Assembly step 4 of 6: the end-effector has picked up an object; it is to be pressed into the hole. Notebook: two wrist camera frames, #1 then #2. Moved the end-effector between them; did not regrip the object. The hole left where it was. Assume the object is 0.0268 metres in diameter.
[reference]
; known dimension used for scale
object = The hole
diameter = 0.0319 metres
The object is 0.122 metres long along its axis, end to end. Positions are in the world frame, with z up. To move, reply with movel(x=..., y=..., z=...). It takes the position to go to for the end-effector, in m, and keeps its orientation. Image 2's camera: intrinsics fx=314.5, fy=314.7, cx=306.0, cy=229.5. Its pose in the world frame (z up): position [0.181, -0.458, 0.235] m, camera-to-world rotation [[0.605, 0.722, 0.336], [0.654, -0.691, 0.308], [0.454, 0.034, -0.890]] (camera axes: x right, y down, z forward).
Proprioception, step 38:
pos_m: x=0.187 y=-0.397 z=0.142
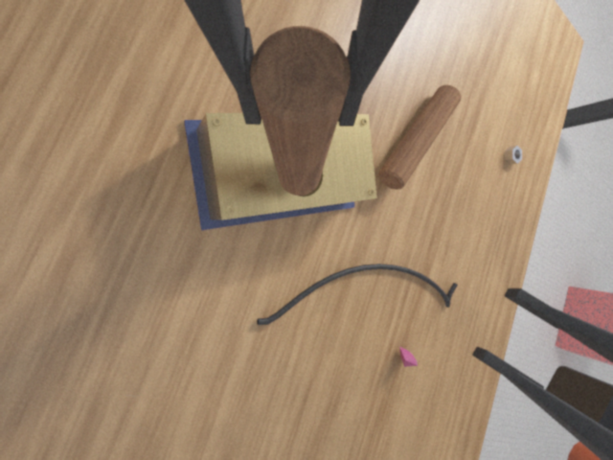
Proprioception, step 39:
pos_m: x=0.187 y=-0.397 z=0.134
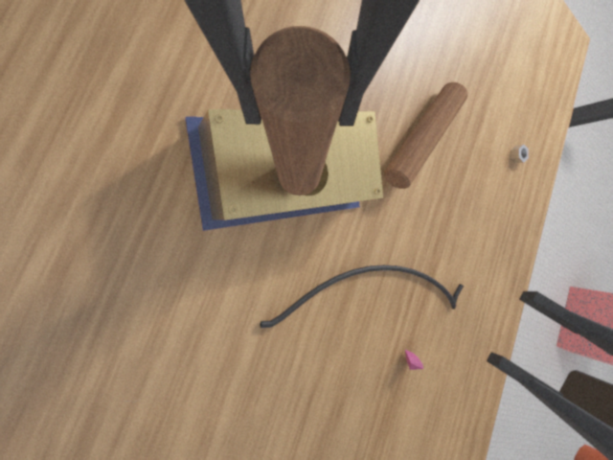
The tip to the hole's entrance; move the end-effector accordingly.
movel(x=0.191, y=-0.388, z=0.128)
